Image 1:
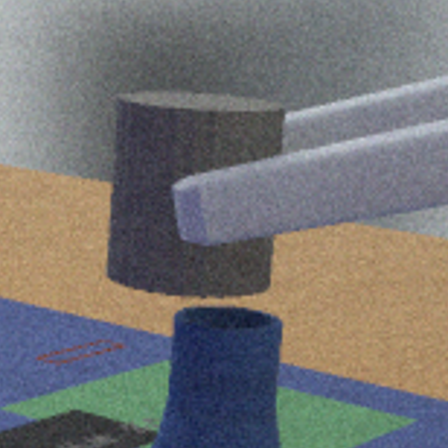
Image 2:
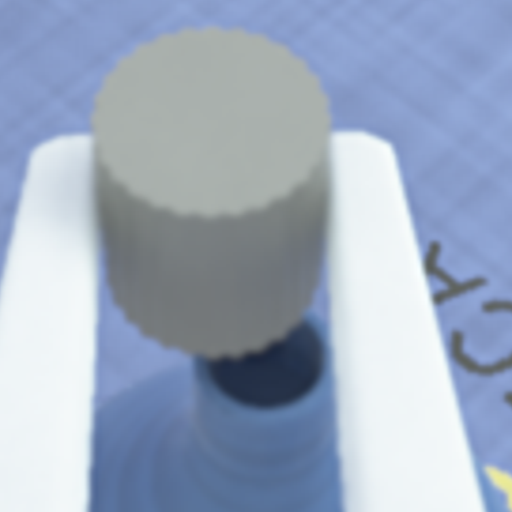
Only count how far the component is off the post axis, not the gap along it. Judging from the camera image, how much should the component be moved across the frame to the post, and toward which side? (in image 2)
4 mm toward the right
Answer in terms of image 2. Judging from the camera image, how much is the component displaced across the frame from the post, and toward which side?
4 mm toward the left
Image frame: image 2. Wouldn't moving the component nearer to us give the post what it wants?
Yes
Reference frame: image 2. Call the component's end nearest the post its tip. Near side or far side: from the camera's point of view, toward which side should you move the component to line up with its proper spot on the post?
Near side
